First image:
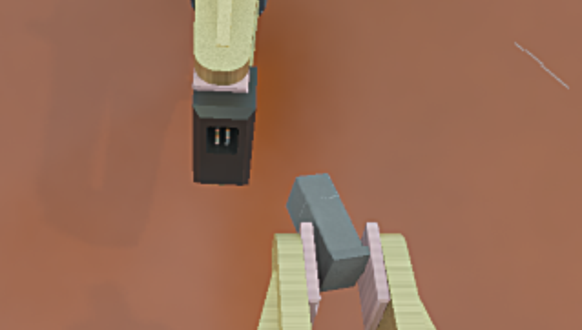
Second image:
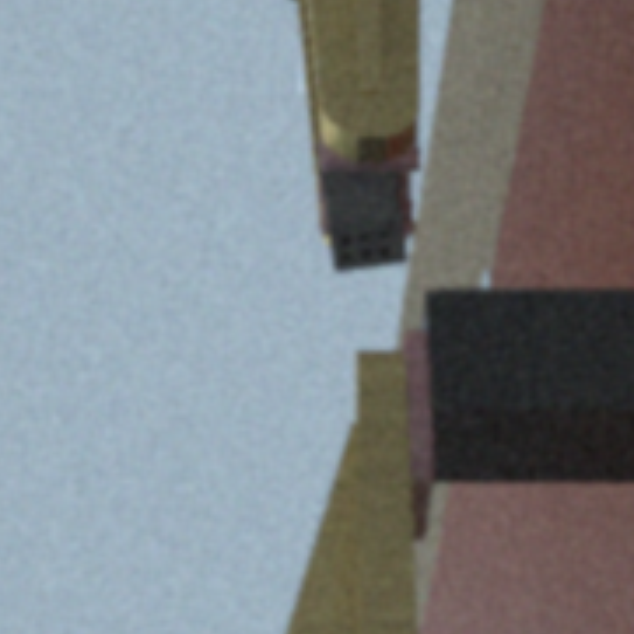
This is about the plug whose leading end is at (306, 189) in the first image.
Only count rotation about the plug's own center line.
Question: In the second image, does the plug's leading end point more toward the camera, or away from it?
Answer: toward
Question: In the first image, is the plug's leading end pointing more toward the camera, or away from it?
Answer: away
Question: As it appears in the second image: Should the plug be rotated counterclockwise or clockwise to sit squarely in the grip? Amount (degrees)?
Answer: 8.2° clockwise
